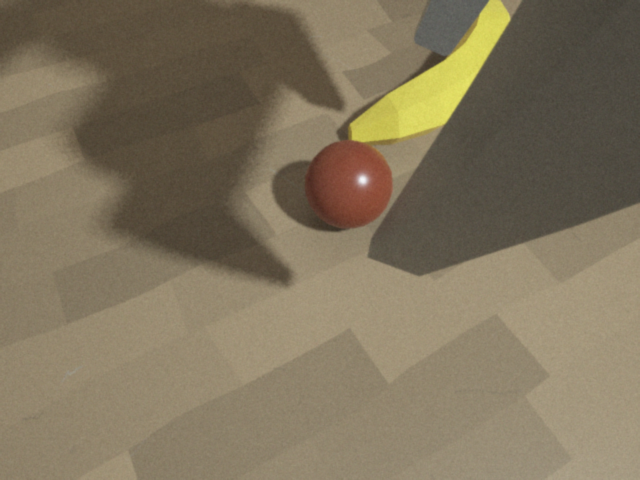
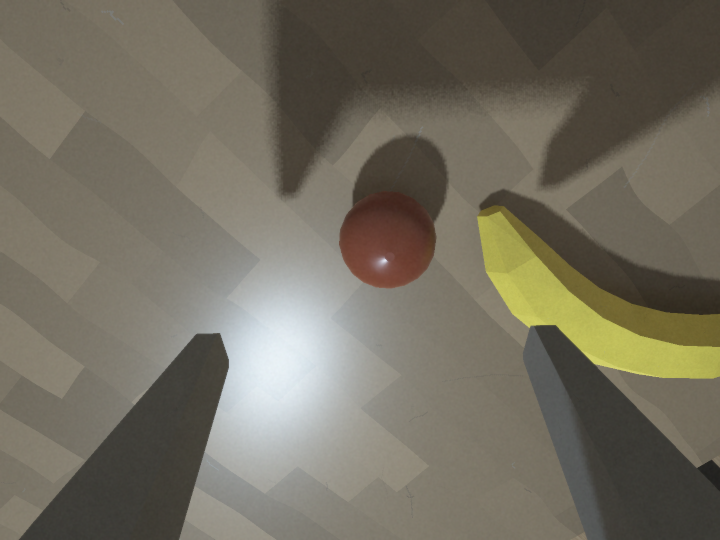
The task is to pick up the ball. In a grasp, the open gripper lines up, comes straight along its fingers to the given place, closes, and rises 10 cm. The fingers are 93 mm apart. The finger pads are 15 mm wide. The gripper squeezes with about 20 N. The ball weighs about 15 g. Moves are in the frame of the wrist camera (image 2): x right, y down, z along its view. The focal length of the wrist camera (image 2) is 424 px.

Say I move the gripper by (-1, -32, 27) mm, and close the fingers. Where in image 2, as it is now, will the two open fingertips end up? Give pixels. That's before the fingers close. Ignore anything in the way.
(244, 248) and (495, 240)

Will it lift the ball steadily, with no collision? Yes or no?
Yes
